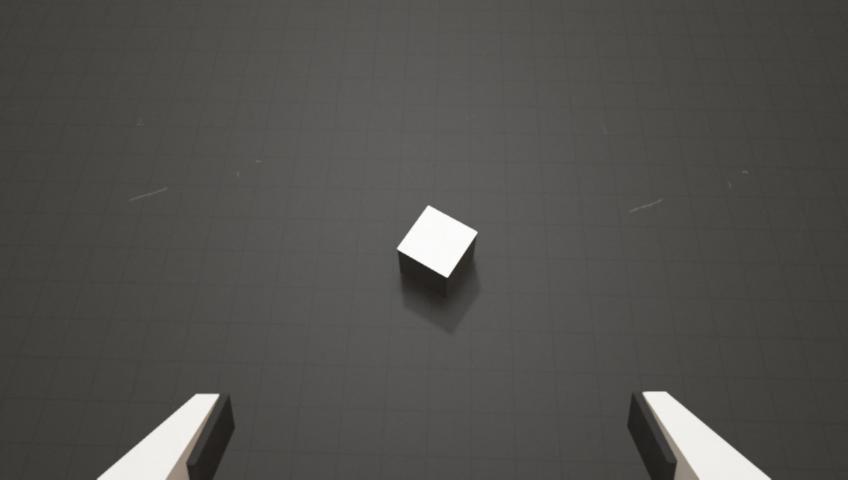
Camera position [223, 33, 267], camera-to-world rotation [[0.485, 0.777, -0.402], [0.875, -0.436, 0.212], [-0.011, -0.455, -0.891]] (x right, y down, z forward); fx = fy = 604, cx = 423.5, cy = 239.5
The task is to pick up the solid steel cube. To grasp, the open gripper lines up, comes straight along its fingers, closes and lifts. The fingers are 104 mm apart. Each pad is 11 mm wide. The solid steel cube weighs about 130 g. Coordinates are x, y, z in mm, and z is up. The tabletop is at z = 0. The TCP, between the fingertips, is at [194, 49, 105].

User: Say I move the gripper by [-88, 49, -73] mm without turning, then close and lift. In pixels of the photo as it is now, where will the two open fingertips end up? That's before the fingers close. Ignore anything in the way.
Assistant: [313, 212] and [546, 211]

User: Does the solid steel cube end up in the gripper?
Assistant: No
